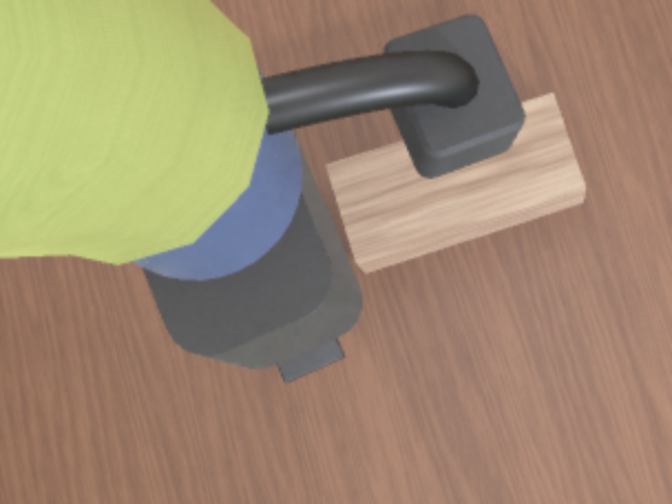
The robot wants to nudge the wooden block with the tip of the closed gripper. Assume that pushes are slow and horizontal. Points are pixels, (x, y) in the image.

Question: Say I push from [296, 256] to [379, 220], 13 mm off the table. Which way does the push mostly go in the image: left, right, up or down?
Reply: right

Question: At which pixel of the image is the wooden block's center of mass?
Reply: [458, 184]

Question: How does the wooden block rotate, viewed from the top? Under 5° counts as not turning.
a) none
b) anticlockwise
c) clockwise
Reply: a
